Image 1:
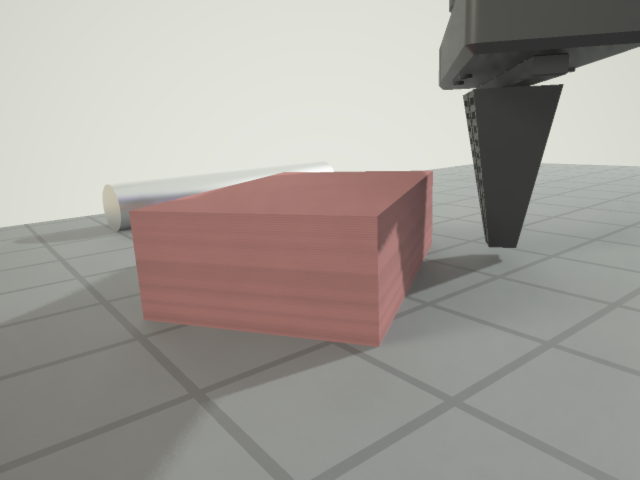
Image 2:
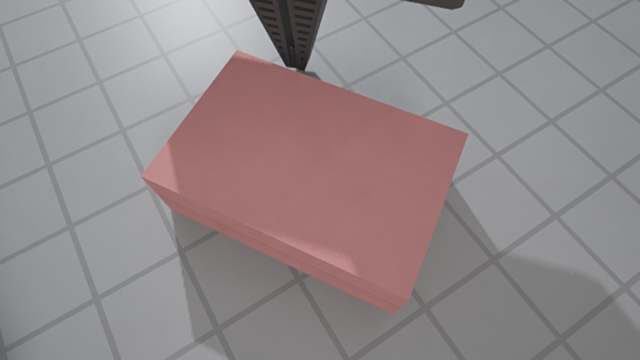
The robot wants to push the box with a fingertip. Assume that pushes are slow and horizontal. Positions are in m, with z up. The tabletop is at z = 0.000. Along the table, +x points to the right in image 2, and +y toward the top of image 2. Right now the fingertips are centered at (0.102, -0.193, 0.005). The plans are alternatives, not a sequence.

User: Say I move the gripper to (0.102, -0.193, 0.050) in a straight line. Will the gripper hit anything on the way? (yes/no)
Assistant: no

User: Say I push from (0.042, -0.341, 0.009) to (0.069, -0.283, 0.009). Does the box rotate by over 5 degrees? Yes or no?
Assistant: Yes

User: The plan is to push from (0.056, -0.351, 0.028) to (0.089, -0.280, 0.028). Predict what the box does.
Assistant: It slides, and turns clockwise by about 15° (seen from above).
